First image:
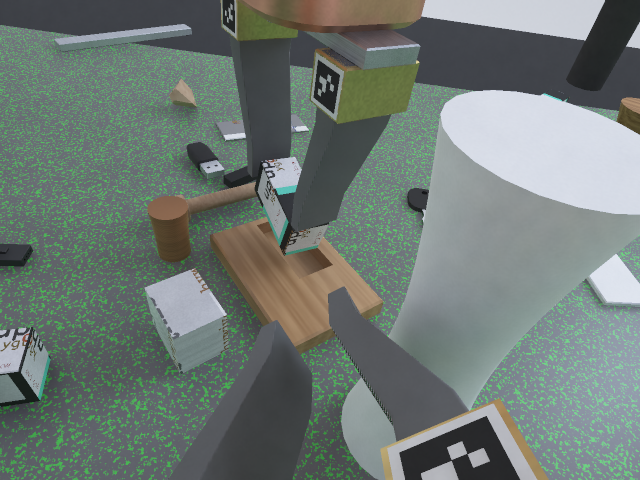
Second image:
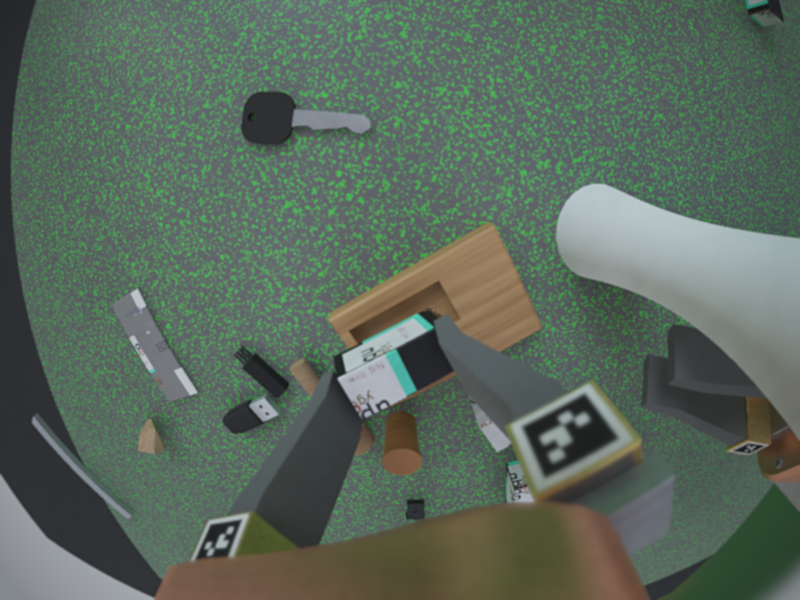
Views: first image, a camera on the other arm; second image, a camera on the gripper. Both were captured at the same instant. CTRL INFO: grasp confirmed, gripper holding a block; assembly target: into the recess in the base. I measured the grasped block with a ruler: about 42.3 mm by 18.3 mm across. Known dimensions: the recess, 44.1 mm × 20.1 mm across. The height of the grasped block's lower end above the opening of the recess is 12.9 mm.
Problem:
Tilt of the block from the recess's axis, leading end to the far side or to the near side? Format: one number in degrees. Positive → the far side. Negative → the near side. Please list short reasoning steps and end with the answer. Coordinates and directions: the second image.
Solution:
Leading end at (391, 351)
20 mm back along its center line: (403, 370)
If it were straight, that would be at (390, 378)
The difference has a component of 6.9 px to the near side
At about 2.43 px/mm, that's 6.9 / 2.43 = 2.8 mm
Its tail end leans asin(2.8 / 20) = 8° that way, so its leading end points to the far side
So: 8
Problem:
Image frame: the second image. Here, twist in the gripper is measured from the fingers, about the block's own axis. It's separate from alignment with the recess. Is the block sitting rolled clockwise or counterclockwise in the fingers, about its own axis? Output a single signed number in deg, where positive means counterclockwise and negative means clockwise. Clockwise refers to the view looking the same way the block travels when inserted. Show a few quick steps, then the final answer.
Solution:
Across its leading end, its midline runs from (344, 374) to (437, 327)
Square in the fingers, that would run from (347, 378) to (435, 323)
So it's rolled about 5° clockwise
So: -5
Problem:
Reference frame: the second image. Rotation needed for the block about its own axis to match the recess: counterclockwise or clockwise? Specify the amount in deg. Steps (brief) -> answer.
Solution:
Across its leading end, its midline runs from (344, 374) to (437, 327)
Matched to the recess, that would run from (348, 379) to (434, 321)
So it's rolled about 7° clockwise
So: counterclockwise, 7°
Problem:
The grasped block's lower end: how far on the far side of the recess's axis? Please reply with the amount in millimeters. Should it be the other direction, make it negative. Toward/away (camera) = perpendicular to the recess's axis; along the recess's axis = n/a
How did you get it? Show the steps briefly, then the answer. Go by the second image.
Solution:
The second image: leading end at (391, 351), recess at (404, 325)
The first image: leading end at (284, 218), recess at (293, 244)
Let g be the gap along the axis, d the offset away from the second image's camera, and s the offset to the right in the second image
s ≈ -5.6 mm
In the second image it looks 9.9 mm out along the axis: 0.41 g + 0.91 d + 0.04 s = 9.9
In the first image it looks 12.8 mm out along the axis: 0.73 g - 0.07 d - 0.68 s = 12.8
Solving: g = 12.8 mm, d = 5.3 mm
So: 5.3
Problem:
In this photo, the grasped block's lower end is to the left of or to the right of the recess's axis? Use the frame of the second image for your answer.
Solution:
left
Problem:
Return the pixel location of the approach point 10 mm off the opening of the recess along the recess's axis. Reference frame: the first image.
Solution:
(295, 230)
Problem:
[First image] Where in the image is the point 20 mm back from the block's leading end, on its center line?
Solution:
(293, 193)
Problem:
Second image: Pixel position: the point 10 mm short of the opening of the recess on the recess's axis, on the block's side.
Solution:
(405, 335)
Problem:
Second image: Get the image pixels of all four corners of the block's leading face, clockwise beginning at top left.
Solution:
(334, 356), (428, 308), (445, 344), (354, 392)
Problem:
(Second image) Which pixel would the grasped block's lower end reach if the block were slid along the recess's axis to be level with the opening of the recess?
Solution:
(391, 336)
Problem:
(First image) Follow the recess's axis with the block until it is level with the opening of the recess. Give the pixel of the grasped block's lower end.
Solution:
(283, 236)
